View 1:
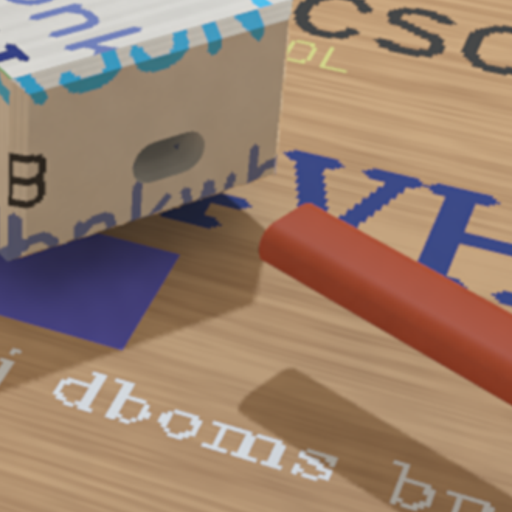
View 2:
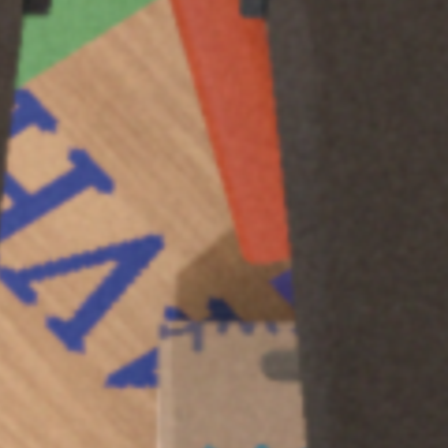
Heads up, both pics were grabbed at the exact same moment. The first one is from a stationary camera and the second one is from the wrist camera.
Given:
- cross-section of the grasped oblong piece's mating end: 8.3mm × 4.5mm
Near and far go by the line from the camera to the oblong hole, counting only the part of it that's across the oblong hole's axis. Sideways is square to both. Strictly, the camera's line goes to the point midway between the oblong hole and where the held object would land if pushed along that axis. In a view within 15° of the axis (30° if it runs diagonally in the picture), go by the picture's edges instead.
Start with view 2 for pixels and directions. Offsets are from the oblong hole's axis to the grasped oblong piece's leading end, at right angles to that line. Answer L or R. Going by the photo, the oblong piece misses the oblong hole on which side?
L

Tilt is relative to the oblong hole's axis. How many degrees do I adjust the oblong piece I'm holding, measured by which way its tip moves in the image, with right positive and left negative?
-14.7°

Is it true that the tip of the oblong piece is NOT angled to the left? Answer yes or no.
yes
